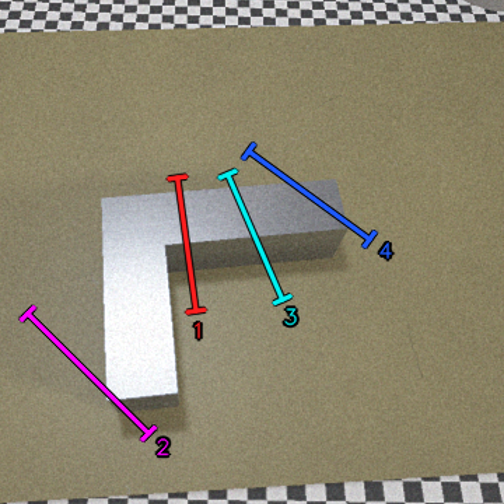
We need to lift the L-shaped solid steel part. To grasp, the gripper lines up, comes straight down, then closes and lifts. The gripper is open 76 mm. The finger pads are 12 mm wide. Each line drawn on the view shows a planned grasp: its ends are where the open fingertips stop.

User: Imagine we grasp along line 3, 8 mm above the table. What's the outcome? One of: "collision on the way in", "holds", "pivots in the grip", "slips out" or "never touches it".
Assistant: pivots in the grip
